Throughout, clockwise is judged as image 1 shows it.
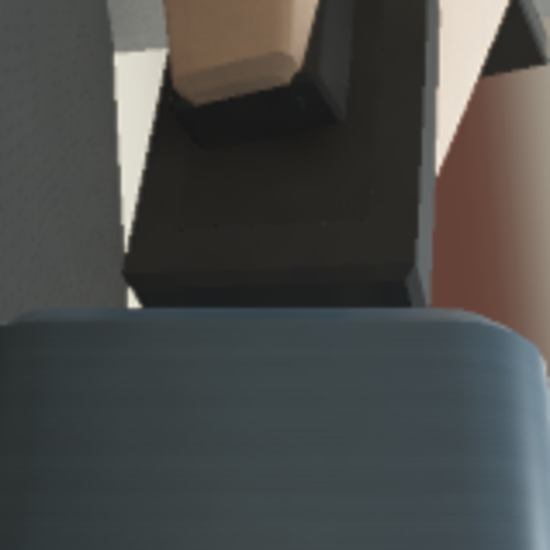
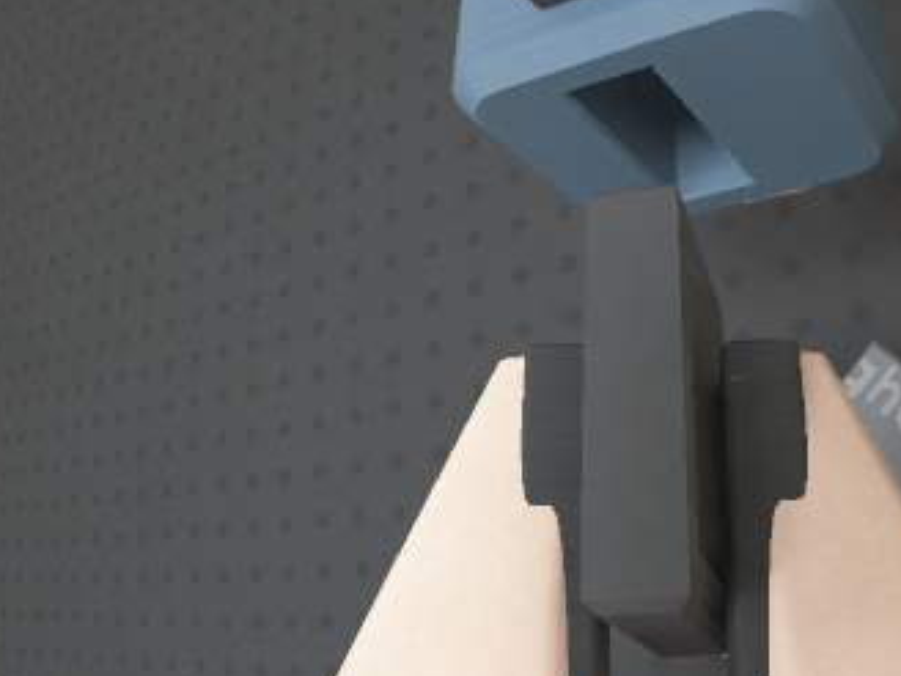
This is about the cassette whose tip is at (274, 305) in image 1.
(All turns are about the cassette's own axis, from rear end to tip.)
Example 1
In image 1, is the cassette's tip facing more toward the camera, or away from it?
toward
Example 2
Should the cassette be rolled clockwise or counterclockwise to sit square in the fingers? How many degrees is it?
12 degrees counterclockwise
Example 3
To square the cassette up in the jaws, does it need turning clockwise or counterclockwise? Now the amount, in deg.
12 degrees counterclockwise
